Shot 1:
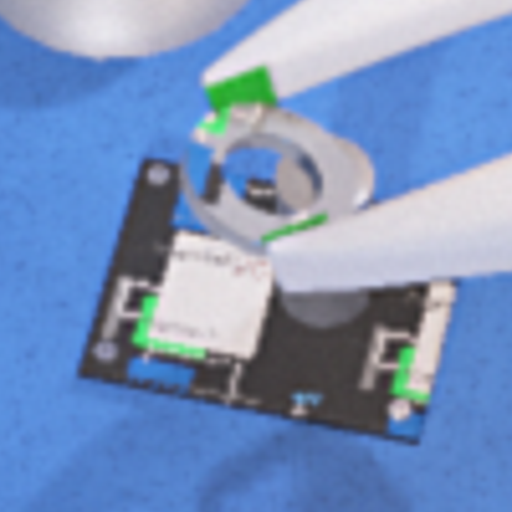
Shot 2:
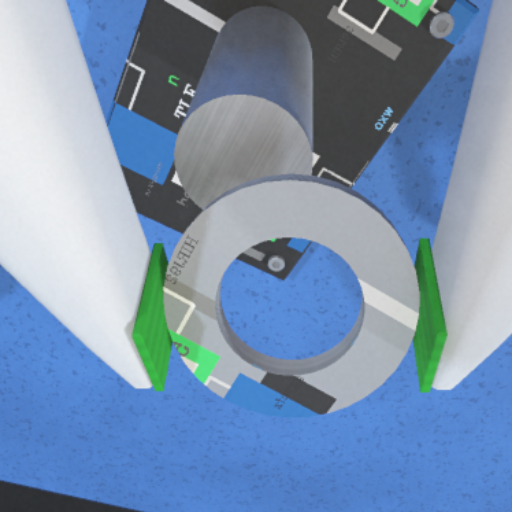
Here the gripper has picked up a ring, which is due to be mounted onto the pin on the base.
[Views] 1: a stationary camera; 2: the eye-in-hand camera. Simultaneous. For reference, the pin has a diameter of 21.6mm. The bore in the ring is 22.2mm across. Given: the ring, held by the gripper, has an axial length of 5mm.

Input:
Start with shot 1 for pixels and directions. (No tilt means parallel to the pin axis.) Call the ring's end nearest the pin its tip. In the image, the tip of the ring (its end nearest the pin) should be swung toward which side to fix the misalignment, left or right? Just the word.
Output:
right
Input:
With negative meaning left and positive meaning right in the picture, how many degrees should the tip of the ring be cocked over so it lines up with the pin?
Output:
17°
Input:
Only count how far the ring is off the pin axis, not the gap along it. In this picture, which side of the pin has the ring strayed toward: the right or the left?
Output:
It has strayed toward the left.
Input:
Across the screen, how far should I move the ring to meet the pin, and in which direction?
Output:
13 mm to the right
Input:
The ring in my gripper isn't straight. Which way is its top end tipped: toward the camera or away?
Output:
Away from the camera.
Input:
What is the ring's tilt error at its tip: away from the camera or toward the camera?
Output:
The tip is off by 6° toward the camera.
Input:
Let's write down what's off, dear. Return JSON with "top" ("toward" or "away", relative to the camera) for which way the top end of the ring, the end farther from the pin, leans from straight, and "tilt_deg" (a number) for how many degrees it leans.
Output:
{"top": "away", "tilt_deg": 6}
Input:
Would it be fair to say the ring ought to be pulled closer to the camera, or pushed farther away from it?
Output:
pushed
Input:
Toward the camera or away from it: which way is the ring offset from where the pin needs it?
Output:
Toward
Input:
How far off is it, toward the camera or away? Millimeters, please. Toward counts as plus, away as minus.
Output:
+12 mm
